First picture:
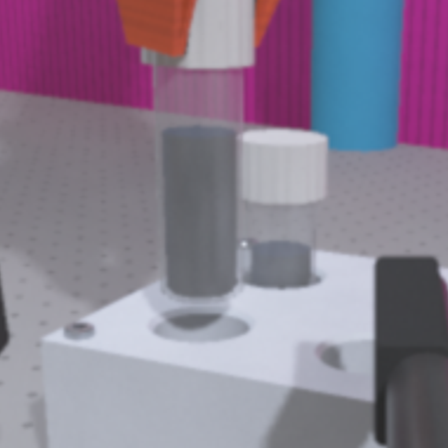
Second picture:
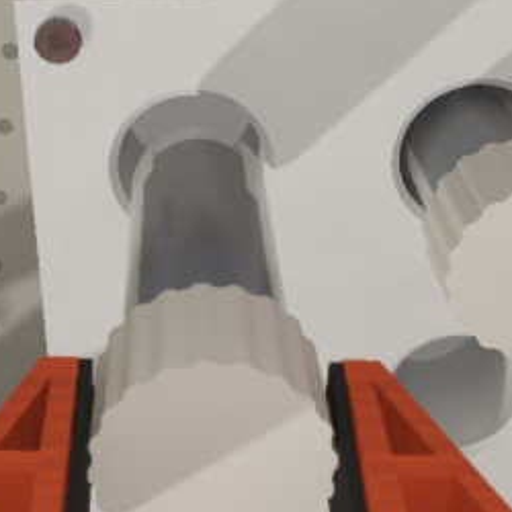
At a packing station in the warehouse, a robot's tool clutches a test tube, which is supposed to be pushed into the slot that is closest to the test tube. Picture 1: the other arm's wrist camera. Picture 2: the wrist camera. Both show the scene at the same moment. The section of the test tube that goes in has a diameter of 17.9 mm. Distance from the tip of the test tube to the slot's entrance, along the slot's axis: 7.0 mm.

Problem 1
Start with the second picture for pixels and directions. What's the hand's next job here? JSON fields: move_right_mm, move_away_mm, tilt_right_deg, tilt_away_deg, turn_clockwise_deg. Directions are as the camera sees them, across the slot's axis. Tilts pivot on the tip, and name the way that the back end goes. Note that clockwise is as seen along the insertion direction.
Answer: {"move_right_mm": -0.9, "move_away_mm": 0.2, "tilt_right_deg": 0, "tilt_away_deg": 0, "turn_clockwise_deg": 0}

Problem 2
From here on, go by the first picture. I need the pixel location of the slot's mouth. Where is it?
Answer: [201, 323]

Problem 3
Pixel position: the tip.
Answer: [202, 291]

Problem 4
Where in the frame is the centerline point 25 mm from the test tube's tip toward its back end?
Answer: [200, 179]

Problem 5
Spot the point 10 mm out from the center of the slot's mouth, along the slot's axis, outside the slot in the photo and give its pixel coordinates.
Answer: [201, 280]

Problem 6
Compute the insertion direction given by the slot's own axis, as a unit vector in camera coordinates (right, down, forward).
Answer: [-0.03, 0.95, 0.30]

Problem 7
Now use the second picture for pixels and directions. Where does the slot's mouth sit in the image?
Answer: [191, 168]

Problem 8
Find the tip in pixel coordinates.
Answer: [198, 186]

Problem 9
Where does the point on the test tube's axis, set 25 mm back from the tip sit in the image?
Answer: [202, 271]

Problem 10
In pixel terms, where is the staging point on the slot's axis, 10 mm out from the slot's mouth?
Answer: [192, 197]

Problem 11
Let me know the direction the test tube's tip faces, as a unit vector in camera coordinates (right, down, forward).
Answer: [0.00, -0.45, 0.89]

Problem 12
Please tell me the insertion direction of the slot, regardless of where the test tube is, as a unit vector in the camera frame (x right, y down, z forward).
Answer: [0.00, -0.44, 0.90]

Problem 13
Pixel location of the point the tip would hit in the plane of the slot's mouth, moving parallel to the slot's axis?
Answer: [197, 166]

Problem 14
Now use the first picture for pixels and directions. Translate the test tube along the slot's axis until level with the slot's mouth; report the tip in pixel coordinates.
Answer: [202, 322]

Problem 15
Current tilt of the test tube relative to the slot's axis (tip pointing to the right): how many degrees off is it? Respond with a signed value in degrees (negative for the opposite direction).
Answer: 0

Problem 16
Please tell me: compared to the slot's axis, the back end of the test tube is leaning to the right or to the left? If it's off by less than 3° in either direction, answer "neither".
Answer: neither
